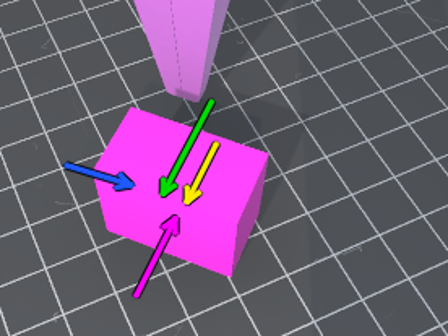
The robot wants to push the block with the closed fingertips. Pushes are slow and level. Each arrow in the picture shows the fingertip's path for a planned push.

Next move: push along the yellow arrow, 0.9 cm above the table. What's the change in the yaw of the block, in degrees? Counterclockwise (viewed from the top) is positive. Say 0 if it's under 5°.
0
